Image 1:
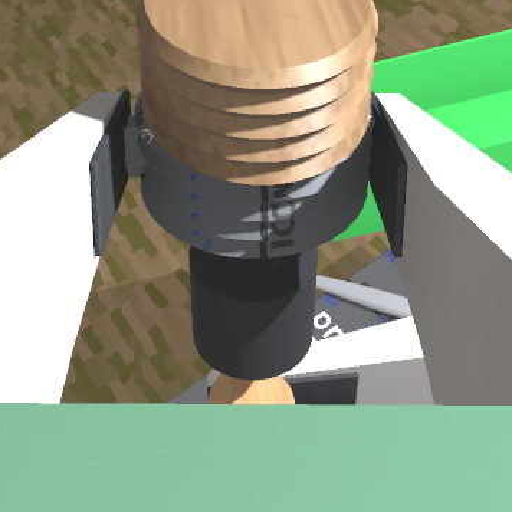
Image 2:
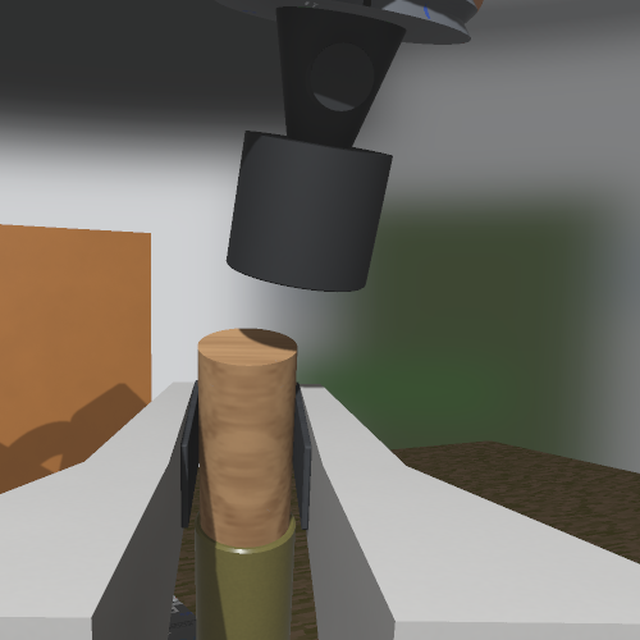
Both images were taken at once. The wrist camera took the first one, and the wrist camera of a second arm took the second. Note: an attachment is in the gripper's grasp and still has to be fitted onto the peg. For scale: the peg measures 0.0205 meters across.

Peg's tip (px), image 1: (251, 402)
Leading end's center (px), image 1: (252, 331)
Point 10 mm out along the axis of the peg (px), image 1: (256, 380)
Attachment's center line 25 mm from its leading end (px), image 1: (253, 253)
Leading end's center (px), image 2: (295, 273)
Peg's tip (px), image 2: (247, 345)
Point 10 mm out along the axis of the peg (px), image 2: (248, 299)
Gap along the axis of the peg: 15.4 mm
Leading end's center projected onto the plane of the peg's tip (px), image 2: (292, 345)
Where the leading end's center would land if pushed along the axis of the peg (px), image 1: (246, 367)

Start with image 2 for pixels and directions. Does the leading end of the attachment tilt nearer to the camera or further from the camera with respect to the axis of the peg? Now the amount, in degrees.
5° nearer

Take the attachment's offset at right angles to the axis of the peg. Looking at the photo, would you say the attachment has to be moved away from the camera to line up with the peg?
No

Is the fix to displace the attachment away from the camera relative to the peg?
No

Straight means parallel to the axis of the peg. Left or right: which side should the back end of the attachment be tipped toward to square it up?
Left

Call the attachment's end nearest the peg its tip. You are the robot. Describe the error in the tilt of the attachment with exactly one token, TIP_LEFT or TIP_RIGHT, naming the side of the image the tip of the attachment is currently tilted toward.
TIP_LEFT

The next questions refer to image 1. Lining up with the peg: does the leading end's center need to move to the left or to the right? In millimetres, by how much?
2.9 mm right

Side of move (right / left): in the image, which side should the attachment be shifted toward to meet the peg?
Right
